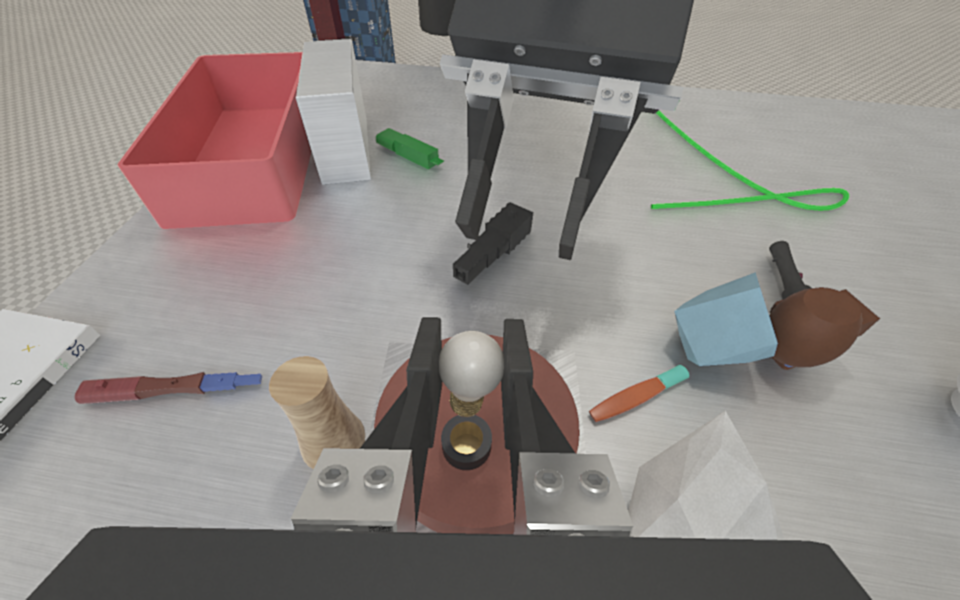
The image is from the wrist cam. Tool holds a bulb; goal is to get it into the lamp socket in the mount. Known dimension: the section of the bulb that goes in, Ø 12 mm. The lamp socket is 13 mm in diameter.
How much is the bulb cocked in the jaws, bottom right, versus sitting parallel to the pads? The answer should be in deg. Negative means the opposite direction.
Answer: -5

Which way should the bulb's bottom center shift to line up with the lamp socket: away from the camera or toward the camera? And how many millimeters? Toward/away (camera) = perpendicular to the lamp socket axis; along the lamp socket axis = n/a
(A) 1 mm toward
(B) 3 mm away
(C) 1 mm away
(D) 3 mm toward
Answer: D

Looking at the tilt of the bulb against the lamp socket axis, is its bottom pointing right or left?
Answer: Left

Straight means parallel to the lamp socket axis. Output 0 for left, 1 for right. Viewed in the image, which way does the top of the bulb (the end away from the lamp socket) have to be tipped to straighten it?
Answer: 0

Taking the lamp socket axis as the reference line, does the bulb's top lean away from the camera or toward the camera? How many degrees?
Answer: 0 degrees

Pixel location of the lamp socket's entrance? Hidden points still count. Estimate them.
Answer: (466, 437)

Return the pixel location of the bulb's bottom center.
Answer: (466, 402)

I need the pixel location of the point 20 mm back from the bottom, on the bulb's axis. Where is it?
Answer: (470, 373)

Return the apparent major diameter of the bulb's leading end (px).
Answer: 32

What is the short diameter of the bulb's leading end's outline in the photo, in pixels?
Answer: 29

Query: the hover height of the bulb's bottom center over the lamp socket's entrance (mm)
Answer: 23

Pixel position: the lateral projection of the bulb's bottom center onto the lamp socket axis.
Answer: (465, 410)

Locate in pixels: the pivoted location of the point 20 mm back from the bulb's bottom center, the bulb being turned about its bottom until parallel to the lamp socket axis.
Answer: (465, 372)

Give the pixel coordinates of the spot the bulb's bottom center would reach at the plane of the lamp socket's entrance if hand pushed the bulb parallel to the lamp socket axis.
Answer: (466, 429)
